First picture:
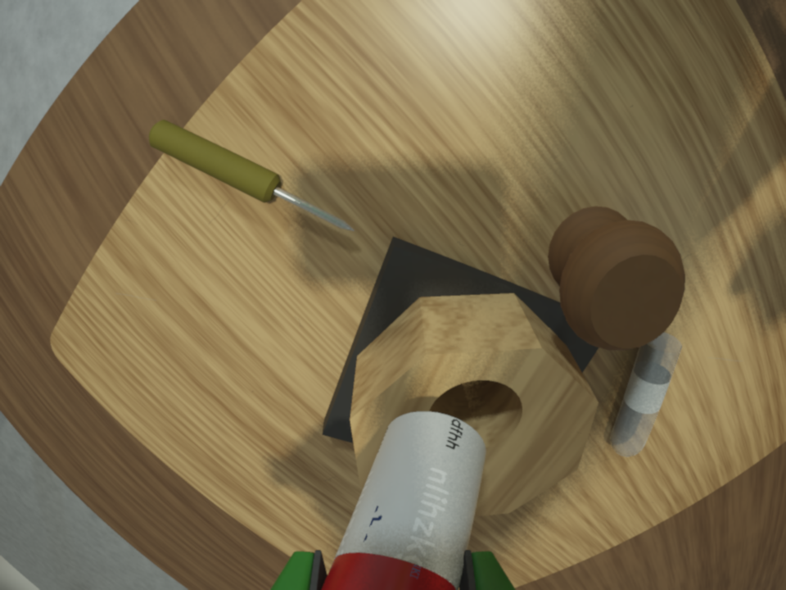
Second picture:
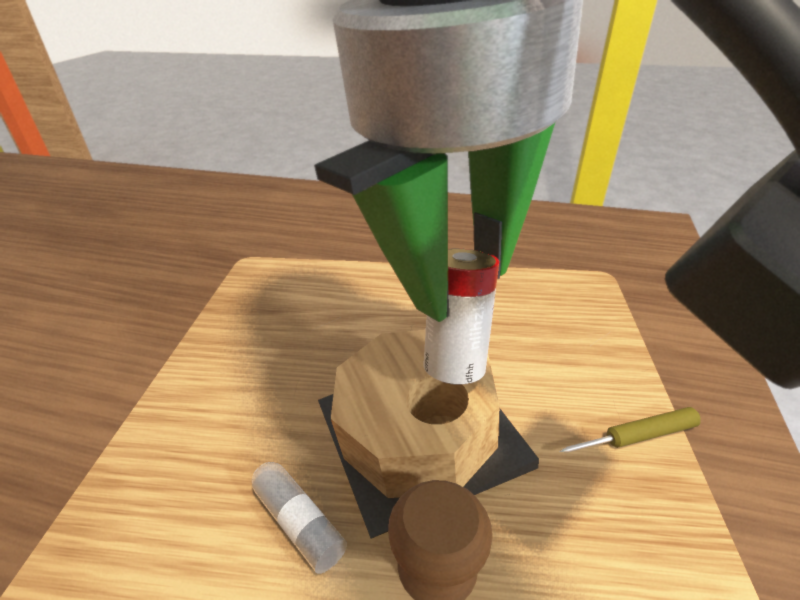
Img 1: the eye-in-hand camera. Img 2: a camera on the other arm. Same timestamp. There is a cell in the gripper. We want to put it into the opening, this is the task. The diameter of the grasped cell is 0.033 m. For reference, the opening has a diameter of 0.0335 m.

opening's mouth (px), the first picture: (475, 417)
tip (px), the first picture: (435, 445)
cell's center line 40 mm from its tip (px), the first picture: (402, 555)
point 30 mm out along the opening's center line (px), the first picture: (489, 485)
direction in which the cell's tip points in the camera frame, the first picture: [0.28, -0.52, 0.81]
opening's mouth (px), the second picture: (437, 398)
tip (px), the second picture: (454, 367)
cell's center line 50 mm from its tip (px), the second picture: (462, 279)
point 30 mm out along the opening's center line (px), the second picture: (433, 360)
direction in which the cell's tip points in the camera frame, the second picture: [-0.03, 0.90, 0.43]
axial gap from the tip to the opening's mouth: 12.3 mm
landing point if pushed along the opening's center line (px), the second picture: (455, 382)
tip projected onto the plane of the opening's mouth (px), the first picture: (432, 420)

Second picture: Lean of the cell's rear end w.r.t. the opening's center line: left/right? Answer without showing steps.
right

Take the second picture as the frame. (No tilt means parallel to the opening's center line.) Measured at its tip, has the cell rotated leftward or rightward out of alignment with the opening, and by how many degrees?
Leftward, 8°

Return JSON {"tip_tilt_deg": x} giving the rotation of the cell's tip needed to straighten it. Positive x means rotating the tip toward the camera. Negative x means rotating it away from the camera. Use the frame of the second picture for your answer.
{"tip_tilt_deg": -15}

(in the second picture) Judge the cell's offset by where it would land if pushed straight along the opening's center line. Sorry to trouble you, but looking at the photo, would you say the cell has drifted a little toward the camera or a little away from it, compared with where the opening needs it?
away

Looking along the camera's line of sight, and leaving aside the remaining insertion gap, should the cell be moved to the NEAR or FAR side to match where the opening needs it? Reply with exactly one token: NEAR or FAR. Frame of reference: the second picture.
NEAR
